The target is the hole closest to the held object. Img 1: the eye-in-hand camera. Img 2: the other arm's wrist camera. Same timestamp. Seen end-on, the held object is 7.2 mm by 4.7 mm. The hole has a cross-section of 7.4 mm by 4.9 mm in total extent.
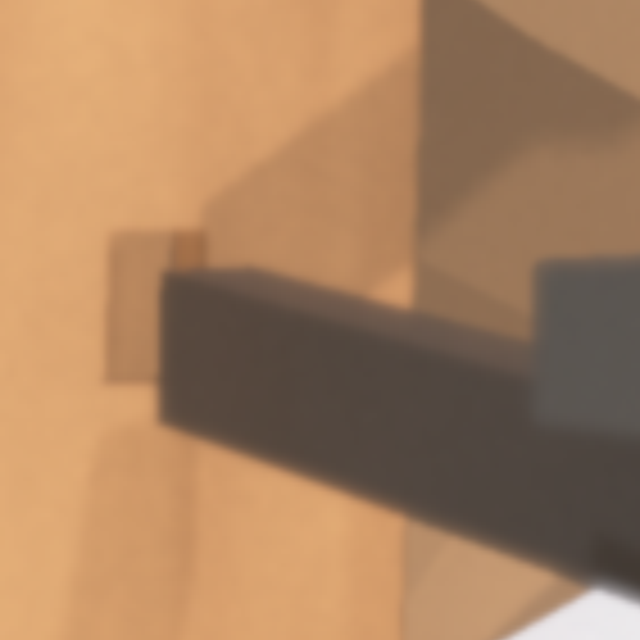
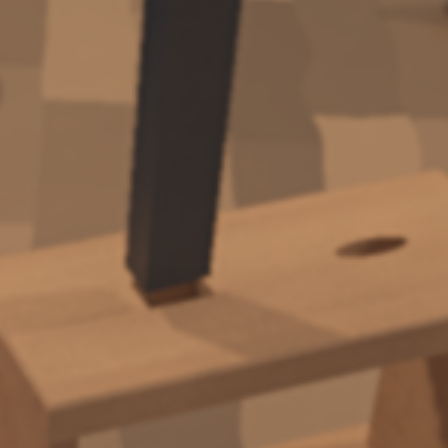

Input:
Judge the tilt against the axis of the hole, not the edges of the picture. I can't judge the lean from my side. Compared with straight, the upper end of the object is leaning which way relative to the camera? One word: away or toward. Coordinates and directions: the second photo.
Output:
toward
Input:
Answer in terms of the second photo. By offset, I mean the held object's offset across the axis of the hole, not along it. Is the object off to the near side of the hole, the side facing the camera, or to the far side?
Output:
near
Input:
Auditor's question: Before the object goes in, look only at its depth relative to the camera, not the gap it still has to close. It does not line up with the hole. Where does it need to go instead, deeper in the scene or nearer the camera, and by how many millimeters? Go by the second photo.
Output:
Deeper in the scene, 1.8 mm
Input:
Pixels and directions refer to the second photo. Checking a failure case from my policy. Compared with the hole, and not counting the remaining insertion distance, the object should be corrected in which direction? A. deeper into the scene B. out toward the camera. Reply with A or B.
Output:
A
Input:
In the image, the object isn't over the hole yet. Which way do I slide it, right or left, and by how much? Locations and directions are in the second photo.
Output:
Right, 0.7 mm
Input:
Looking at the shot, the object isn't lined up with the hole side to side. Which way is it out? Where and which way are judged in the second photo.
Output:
Left
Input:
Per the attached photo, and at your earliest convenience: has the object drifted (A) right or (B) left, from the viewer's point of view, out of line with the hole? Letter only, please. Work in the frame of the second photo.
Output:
B
